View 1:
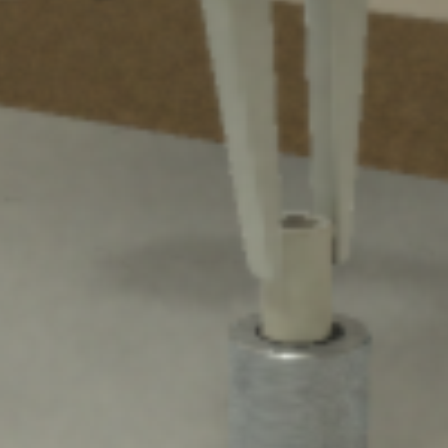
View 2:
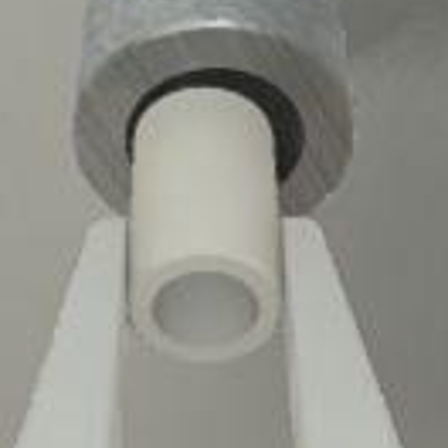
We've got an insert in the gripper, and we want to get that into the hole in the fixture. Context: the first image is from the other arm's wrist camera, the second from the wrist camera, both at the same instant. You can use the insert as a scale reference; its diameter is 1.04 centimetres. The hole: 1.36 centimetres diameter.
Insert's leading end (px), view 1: (295, 331)
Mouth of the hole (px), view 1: (299, 331)
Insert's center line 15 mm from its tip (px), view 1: (297, 235)
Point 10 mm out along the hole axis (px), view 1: (300, 267)
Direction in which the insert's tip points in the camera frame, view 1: [-0.03, 0.95, 0.31]
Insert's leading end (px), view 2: (203, 142)
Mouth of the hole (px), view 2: (214, 140)
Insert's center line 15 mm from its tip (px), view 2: (205, 287)
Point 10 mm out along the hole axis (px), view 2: (217, 232)
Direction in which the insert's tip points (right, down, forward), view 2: [0.00, -0.53, 0.85]
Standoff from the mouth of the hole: 0.2 mm
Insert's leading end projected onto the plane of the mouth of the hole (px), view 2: (203, 141)
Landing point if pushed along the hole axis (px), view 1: (295, 332)
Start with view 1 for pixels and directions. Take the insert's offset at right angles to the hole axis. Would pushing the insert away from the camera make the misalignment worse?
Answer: No
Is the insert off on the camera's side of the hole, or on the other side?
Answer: the camera's side
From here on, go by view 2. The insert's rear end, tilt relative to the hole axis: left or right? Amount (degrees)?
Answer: 0 deg
